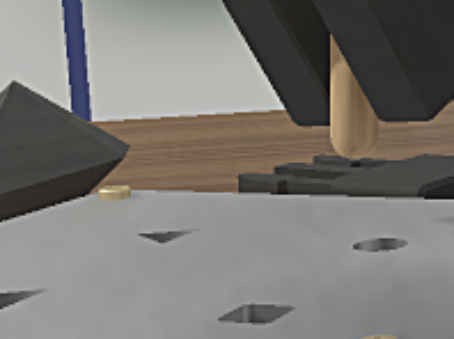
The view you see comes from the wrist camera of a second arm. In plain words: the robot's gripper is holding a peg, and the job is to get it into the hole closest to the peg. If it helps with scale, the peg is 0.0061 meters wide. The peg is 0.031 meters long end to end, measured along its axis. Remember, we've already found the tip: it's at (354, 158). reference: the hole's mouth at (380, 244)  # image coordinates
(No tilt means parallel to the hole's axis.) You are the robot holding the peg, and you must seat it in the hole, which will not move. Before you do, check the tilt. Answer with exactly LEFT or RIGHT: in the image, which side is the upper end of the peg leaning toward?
RIGHT
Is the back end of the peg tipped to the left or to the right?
right
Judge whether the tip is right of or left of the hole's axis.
Left
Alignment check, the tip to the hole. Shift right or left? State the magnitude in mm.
Right, 3 mm
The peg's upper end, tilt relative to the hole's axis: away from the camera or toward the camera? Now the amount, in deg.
Away, 4°
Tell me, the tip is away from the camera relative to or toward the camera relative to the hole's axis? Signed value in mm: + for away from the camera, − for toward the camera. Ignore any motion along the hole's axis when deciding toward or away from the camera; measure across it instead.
4
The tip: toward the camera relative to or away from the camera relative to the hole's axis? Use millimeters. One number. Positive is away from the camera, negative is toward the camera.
4
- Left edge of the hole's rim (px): (352, 246)
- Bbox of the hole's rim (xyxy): [352, 238, 407, 251]
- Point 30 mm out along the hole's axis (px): (367, 3)
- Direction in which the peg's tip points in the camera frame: [-0.01, 1.00, 0.06]
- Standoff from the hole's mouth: 10 mm
